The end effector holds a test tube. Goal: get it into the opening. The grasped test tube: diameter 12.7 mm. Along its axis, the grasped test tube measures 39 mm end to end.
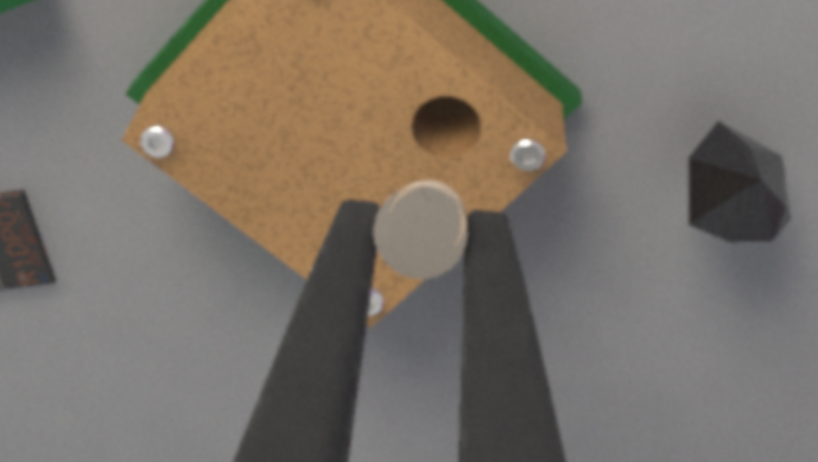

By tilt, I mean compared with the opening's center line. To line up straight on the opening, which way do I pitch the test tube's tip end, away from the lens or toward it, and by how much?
Toward the lens, 28°
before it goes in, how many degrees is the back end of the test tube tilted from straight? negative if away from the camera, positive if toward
+28°
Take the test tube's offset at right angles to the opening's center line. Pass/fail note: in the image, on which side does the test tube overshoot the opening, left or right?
Left
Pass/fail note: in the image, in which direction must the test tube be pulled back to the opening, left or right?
Right
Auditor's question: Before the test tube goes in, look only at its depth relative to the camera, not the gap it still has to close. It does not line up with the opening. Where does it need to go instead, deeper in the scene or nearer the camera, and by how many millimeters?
Deeper in the scene, 6.3 mm
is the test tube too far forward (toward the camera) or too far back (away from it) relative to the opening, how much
too far forward, 6.3 mm
